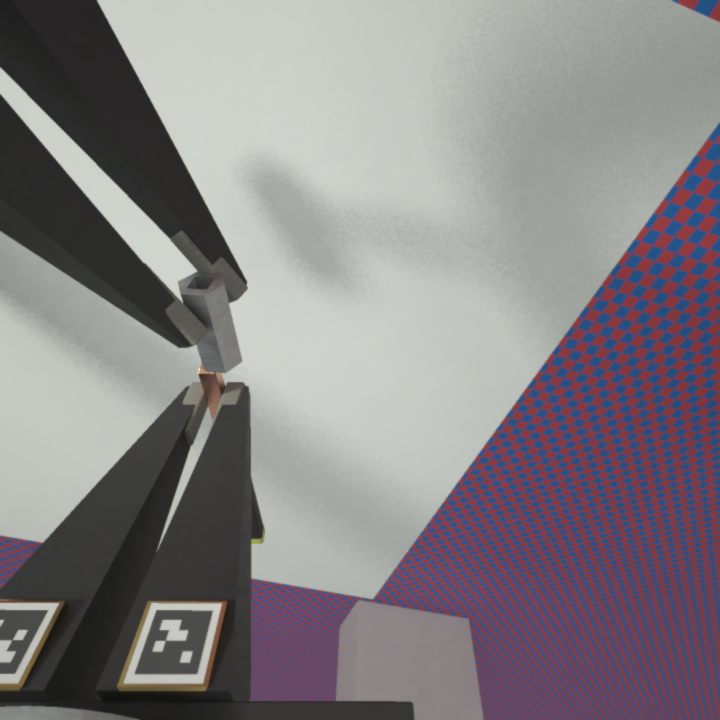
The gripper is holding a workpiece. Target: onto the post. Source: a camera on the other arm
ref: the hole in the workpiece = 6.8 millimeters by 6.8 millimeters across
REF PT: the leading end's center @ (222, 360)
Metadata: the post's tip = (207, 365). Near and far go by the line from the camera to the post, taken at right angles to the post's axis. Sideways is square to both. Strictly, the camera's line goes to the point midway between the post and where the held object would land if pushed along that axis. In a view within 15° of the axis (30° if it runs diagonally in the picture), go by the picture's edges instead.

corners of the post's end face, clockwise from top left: (202, 360), (216, 360), (213, 370), (198, 369)
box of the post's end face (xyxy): [198, 360, 216, 370]
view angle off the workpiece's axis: 51 degrees
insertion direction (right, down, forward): [-0.01, 0.75, 0.67]
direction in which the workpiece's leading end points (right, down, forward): [0.01, 0.75, 0.66]
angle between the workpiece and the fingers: 34 degrees
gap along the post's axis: 2.3 mm
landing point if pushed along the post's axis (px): (223, 365)
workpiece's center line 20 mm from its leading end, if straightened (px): (210, 314)

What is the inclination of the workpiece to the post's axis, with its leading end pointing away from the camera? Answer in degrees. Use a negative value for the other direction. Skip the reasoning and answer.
-1

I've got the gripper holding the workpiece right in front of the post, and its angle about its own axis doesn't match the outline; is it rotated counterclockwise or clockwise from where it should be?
It's rotated 8° clockwise from where it should be.
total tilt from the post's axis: 1 degree
